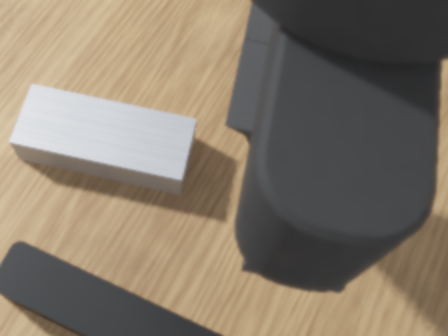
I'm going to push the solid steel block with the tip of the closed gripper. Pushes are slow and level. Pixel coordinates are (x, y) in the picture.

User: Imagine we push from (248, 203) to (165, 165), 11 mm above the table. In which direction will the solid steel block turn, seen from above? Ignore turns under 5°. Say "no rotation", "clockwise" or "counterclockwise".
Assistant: no rotation
